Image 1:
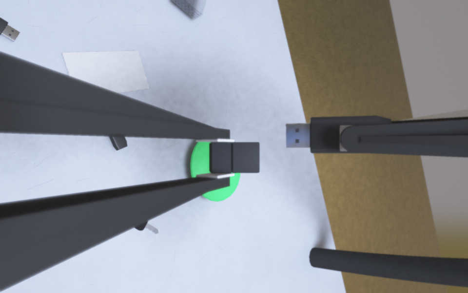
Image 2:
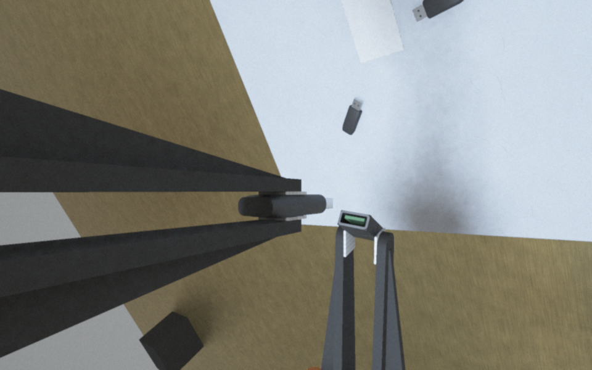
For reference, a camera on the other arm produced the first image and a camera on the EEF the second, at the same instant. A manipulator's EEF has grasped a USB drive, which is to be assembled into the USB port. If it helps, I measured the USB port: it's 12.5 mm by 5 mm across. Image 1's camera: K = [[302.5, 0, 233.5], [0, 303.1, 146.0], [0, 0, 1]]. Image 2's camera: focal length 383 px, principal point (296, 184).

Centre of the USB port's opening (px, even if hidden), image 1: (258, 157)
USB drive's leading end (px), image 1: (285, 135)
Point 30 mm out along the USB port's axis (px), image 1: (316, 156)
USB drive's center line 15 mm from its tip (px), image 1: (316, 135)
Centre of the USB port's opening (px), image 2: (353, 219)
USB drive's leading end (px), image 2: (321, 202)
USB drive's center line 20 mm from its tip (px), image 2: (297, 204)
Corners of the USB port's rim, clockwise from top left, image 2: (342, 212), (367, 216), (365, 227), (339, 222)
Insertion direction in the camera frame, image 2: [0.44, 0.35, 0.82]
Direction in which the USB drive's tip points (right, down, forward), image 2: [0.52, 0.01, 0.86]
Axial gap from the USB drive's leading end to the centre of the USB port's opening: 14.7 mm
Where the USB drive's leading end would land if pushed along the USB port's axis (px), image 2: (333, 212)
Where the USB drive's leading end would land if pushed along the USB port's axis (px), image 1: (257, 135)
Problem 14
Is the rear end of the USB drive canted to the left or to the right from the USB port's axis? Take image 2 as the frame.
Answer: Left
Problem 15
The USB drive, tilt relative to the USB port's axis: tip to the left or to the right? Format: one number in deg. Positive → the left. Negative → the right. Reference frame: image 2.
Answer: -6
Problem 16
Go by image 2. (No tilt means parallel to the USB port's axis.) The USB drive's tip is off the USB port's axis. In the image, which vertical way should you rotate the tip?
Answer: Down
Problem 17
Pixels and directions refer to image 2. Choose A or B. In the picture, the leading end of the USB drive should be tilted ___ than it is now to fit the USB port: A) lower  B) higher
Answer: A
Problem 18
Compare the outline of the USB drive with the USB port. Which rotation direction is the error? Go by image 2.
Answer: Counterclockwise
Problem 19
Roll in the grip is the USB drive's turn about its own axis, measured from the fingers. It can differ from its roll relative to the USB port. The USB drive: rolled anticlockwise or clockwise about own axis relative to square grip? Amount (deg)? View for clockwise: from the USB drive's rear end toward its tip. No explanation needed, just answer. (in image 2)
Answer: 0°
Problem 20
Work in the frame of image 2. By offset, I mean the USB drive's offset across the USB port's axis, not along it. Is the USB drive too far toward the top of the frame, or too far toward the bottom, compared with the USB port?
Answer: Too far toward the top
